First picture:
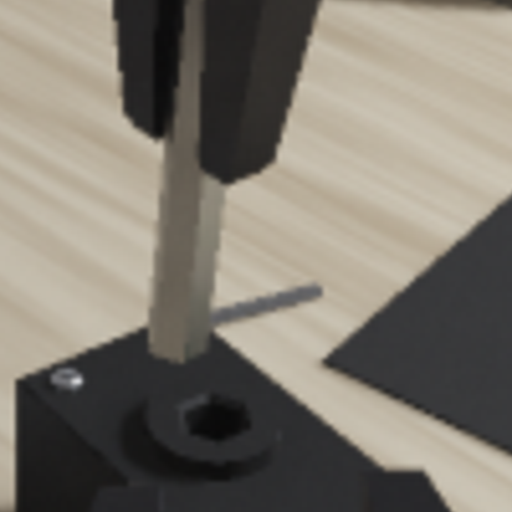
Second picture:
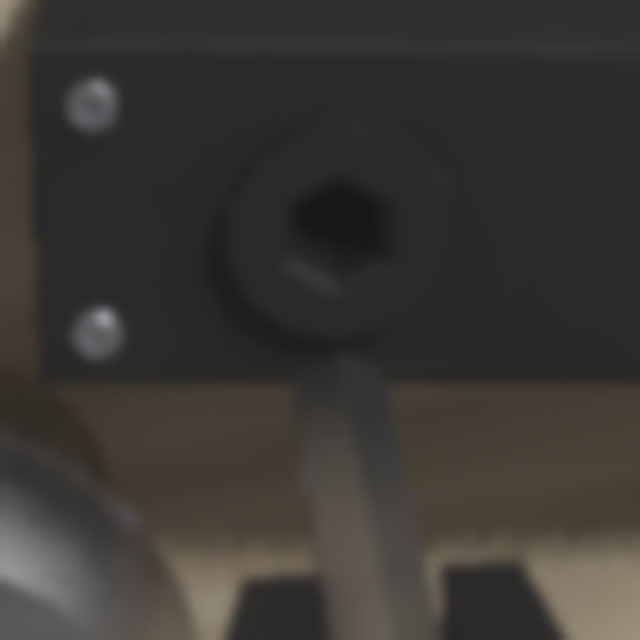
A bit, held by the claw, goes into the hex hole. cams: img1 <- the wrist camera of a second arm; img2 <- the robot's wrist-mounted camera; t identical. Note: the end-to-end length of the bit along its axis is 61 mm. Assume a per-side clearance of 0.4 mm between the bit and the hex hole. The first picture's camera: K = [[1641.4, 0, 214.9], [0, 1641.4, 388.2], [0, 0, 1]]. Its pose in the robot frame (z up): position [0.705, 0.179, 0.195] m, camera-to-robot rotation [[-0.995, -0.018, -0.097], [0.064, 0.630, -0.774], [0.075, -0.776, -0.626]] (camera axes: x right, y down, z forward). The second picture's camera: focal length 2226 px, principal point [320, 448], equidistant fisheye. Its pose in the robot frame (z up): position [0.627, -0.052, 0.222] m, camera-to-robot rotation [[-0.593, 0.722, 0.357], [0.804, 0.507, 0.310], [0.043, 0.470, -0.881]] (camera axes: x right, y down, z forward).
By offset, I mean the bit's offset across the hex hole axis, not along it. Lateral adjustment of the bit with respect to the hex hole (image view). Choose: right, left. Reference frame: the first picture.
Right

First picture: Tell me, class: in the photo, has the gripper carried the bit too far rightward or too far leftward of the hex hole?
It has carried it too far leftward.

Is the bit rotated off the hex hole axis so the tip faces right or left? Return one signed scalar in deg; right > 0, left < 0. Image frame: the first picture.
-1.3

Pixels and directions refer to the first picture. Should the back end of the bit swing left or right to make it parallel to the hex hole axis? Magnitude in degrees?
1.3° left

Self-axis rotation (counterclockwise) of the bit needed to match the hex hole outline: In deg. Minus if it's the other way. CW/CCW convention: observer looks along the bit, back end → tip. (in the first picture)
-3.9

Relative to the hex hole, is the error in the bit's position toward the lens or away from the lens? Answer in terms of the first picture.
Toward the lens

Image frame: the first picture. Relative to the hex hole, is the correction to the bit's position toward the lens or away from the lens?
Away from the lens

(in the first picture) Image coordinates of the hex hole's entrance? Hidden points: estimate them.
[214, 416]

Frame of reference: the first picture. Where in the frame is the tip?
[176, 346]

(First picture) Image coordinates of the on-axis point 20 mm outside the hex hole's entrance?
[225, 304]

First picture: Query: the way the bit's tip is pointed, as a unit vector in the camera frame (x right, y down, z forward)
[-0.10, 0.76, 0.64]

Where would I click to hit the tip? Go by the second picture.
[338, 394]

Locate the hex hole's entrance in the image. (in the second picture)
[338, 236]

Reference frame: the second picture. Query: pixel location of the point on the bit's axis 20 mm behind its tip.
[360, 515]

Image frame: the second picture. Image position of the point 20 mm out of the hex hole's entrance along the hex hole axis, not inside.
[351, 334]

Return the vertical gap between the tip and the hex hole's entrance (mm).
15.6

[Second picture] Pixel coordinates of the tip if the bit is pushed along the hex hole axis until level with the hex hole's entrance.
[330, 315]

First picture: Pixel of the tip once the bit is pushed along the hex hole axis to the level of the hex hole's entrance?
[169, 433]

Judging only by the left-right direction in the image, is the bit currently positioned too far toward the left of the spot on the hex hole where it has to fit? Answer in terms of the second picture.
Yes

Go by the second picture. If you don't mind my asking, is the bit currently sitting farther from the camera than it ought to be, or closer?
farther

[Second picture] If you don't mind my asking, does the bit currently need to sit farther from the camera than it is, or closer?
closer
